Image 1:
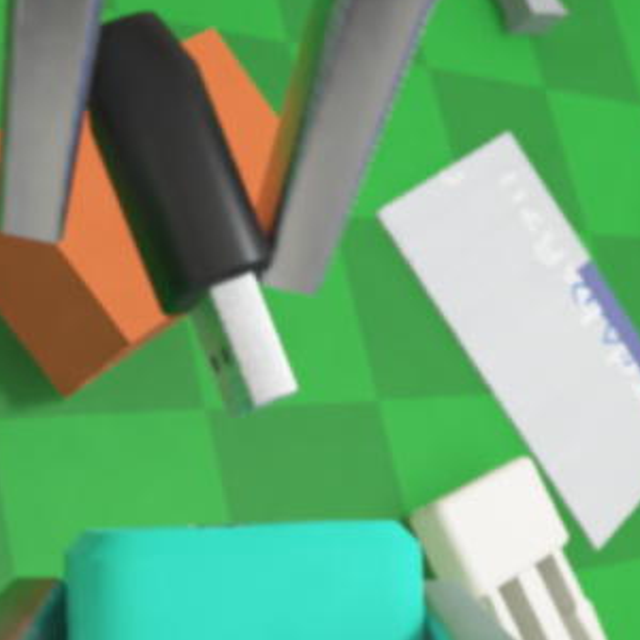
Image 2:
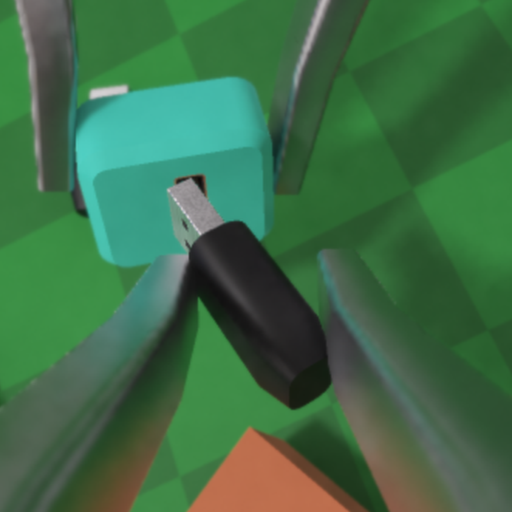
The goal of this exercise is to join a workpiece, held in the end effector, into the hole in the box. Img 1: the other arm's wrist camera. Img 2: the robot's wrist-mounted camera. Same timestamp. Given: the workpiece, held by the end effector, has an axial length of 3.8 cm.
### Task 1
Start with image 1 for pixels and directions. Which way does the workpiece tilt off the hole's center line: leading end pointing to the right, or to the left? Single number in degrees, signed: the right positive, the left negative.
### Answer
20
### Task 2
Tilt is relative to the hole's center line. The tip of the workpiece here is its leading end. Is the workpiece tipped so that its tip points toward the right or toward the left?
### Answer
Its tip points toward the right.
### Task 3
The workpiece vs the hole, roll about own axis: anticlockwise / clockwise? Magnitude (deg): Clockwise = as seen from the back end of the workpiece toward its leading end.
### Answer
0°
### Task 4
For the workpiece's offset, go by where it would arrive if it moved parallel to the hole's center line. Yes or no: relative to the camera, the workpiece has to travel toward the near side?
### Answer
No
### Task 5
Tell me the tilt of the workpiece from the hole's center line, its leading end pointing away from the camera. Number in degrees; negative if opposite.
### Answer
4
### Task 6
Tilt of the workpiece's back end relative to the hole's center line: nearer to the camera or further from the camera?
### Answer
Nearer
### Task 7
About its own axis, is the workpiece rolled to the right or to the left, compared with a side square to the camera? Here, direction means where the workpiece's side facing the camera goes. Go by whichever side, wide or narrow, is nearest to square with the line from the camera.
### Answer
Right
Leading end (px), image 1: [262, 406]
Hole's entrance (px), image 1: [219, 526]
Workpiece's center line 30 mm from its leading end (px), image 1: [150, 119]
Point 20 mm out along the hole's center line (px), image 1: [213, 342]
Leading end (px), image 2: [182, 206]
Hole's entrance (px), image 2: [192, 199]
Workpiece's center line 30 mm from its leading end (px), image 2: [279, 340]
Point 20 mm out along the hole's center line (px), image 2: [209, 285]
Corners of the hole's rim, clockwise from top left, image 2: [175, 179], [202, 174], [208, 218], [182, 223]
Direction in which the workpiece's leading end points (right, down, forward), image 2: [-0.54, -0.62, 0.56]
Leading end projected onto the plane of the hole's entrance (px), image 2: [172, 156]
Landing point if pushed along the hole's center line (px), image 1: [266, 526]
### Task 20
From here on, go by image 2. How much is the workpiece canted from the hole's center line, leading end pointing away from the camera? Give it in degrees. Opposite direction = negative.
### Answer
-1
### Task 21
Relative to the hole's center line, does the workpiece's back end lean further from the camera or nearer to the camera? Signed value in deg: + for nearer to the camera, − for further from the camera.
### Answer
-1
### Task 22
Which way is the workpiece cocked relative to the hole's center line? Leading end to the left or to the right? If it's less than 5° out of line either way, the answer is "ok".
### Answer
Left
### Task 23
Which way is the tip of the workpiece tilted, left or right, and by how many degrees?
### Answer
Left, 20 degrees
